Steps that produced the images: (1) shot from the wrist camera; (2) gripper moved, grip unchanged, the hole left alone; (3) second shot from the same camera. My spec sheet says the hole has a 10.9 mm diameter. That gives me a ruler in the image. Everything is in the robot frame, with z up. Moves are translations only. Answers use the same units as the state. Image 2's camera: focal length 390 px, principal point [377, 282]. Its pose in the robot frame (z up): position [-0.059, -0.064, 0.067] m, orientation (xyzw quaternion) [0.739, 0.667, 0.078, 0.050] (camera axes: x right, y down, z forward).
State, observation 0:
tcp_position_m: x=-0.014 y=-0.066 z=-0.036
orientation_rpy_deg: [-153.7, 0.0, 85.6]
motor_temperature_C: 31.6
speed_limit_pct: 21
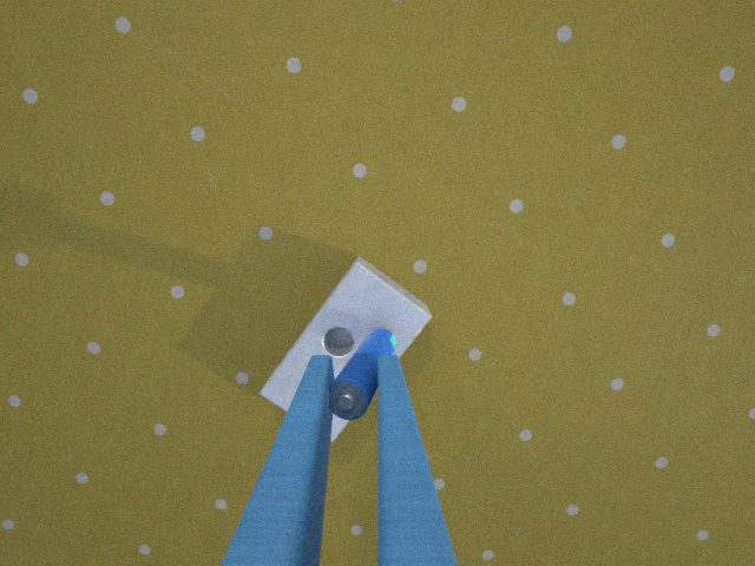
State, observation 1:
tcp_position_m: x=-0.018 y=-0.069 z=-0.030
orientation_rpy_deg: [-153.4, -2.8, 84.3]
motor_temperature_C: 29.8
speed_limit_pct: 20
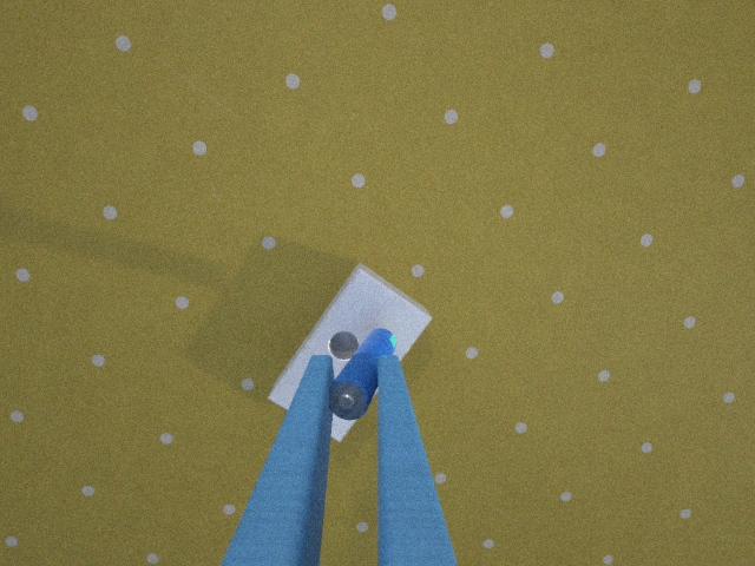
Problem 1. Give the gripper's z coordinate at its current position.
-0.030

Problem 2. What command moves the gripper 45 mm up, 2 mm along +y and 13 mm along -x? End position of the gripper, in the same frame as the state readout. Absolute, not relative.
x=-0.031 y=-0.067 z=0.015

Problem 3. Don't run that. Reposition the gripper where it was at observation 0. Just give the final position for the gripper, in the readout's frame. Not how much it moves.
x=-0.014 y=-0.066 z=-0.036
